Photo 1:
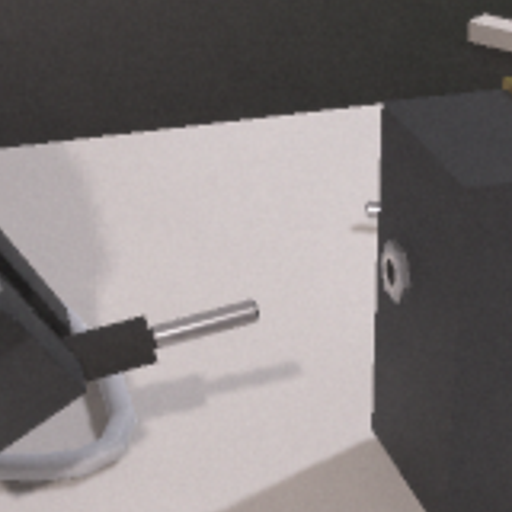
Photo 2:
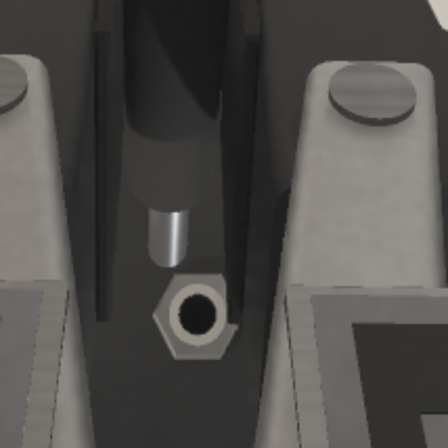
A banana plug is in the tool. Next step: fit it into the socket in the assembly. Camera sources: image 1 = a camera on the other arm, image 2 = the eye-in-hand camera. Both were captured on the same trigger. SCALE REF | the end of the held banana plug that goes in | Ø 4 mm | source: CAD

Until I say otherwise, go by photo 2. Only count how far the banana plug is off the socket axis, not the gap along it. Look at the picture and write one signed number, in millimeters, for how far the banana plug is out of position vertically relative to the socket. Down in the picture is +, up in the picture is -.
-2.3 mm
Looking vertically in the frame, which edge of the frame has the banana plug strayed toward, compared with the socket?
The top edge
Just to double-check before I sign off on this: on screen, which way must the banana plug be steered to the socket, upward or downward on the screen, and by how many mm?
Downward, 2.3 mm
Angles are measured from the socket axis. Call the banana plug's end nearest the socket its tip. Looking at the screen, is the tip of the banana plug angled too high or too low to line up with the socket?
Too low
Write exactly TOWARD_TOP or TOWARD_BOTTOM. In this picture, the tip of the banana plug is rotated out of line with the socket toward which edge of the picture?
TOWARD_BOTTOM
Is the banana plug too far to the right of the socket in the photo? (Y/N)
N
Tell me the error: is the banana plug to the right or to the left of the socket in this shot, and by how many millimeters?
To the left, 2.2 millimeters
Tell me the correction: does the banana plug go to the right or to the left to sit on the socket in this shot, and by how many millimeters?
To the right, 2.2 millimeters
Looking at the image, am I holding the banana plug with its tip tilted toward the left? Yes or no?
Yes
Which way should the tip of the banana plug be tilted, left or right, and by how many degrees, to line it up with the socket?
Right, 4.2 degrees
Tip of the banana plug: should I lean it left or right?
Right.
